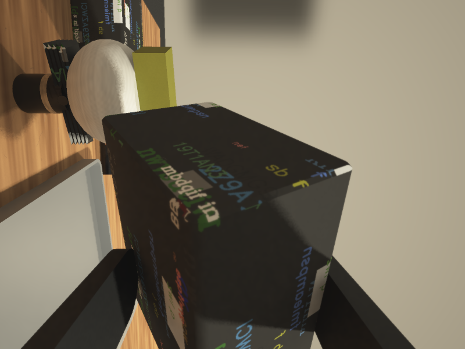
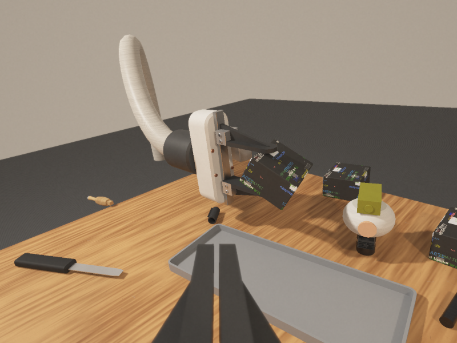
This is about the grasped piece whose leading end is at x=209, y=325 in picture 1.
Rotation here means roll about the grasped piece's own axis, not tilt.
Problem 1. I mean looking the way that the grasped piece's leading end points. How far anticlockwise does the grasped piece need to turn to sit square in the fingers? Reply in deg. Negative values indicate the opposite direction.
-31

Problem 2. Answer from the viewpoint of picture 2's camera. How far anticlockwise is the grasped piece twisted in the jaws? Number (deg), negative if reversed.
-31

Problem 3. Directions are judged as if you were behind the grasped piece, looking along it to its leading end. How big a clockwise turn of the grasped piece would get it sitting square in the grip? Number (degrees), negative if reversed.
31

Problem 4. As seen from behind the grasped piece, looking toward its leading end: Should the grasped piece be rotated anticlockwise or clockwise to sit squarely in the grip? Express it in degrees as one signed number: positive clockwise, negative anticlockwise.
31
